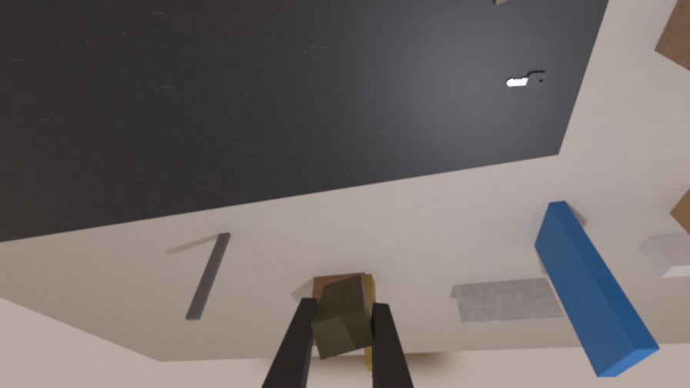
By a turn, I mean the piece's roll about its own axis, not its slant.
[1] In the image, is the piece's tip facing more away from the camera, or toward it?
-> away

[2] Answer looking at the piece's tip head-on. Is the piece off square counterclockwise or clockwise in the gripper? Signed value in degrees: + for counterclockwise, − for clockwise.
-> -20
